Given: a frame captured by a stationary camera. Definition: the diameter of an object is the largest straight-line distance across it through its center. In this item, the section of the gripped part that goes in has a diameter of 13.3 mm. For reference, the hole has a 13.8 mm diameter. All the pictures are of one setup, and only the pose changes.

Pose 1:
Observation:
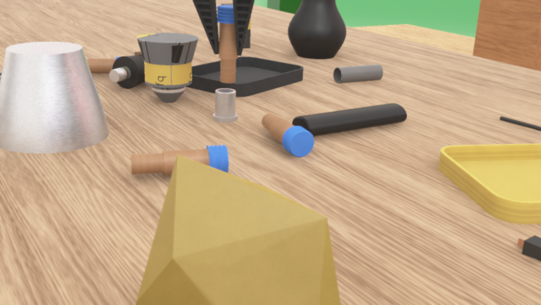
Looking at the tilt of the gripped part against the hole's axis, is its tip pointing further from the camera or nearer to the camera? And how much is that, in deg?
Nearer, 0.2°
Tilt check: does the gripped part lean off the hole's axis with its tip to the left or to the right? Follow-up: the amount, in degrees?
Left, 0.7°
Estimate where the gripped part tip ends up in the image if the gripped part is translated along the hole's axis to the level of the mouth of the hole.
(227, 91)

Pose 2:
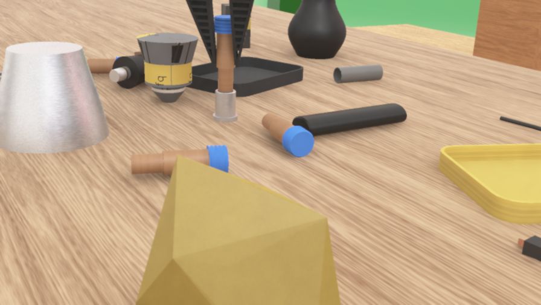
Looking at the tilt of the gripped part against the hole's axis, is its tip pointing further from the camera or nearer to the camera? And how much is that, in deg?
0.0°
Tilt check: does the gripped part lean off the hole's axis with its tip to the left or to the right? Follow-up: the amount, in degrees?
0.0°
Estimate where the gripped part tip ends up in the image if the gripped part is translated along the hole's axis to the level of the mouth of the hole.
(225, 90)

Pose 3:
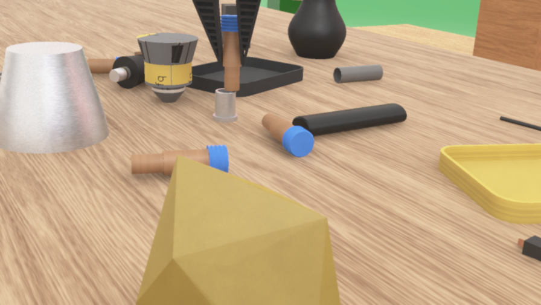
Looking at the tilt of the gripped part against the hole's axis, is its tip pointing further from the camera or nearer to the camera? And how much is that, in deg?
Nearer, 4.6°
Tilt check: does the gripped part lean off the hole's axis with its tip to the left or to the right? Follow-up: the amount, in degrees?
0.0°
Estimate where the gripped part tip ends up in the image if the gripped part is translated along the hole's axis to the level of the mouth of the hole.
(231, 90)

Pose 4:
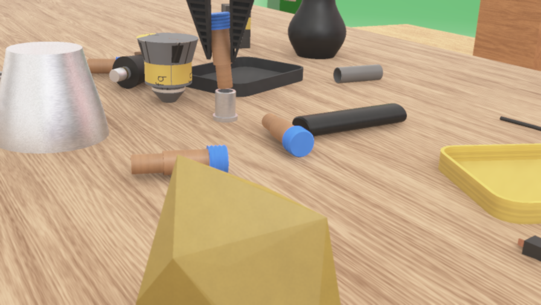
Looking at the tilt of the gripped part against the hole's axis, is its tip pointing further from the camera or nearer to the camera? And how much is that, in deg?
Nearer, 3.1°
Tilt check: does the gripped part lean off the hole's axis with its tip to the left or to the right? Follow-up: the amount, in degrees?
Right, 6.8°
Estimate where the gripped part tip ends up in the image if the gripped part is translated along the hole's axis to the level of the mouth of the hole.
(225, 90)

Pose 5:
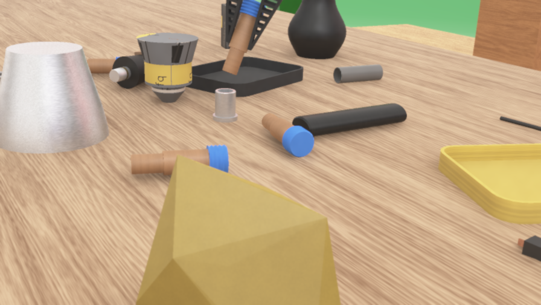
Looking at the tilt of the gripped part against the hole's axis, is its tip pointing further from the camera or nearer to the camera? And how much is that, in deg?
Nearer, 13.6°
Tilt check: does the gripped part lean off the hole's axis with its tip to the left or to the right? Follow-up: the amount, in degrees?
Left, 19.2°
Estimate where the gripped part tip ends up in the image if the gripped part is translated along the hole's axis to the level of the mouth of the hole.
(229, 91)
